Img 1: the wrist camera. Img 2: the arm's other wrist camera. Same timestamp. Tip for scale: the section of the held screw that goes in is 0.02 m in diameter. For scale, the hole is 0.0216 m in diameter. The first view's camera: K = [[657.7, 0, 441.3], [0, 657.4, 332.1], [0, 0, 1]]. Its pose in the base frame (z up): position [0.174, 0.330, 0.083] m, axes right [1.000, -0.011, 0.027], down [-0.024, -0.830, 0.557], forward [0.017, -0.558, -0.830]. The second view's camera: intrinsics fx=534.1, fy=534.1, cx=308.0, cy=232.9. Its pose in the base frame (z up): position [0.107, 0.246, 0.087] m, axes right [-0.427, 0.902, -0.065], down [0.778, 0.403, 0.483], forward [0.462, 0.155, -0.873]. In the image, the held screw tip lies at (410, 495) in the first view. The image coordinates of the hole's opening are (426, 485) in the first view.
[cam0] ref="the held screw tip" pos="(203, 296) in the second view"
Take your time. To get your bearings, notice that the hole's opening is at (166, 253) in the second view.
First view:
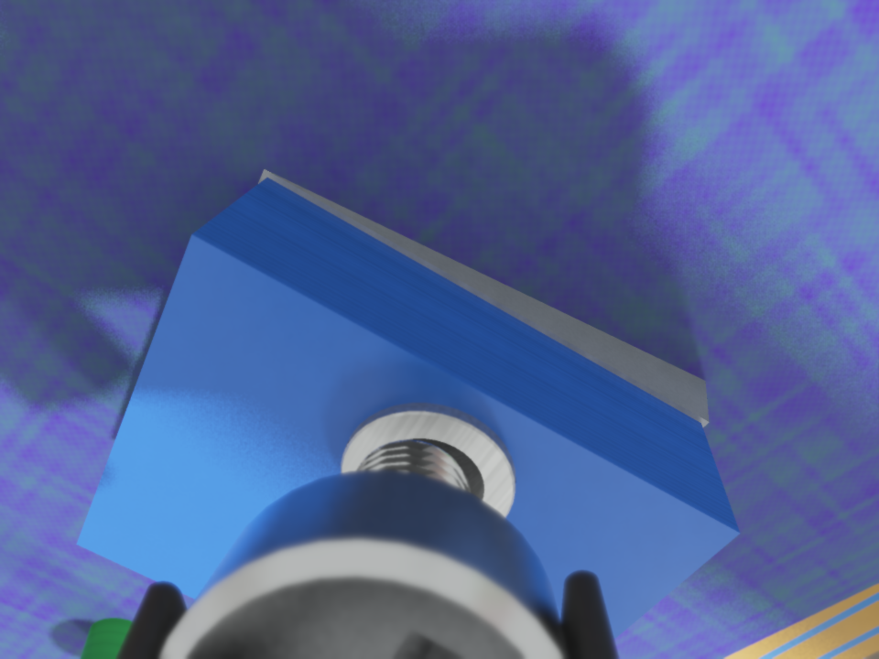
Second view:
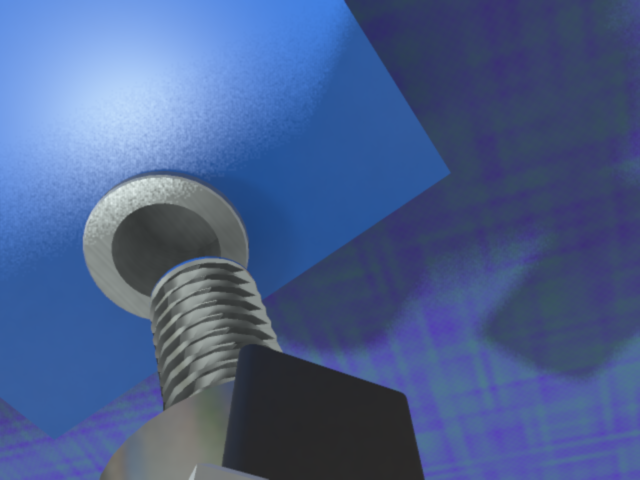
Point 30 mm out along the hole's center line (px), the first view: (394, 625)
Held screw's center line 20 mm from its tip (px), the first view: (397, 559)
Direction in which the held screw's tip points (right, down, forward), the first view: [0.03, -0.18, 0.98]
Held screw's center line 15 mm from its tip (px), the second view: (219, 357)
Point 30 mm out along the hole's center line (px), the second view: (134, 338)
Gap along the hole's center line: 12 mm
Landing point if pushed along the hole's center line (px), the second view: (209, 266)
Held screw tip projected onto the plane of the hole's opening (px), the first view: (422, 446)
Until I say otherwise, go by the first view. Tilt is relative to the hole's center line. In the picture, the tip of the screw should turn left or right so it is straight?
right
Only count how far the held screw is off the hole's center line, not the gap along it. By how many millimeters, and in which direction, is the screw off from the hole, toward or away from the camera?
9 mm toward the camera
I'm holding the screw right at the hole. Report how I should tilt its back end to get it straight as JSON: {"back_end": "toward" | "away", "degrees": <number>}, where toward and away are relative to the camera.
{"back_end": "away", "degrees": 19}
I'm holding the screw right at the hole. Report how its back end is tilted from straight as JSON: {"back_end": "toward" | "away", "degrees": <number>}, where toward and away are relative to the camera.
{"back_end": "toward", "degrees": 19}
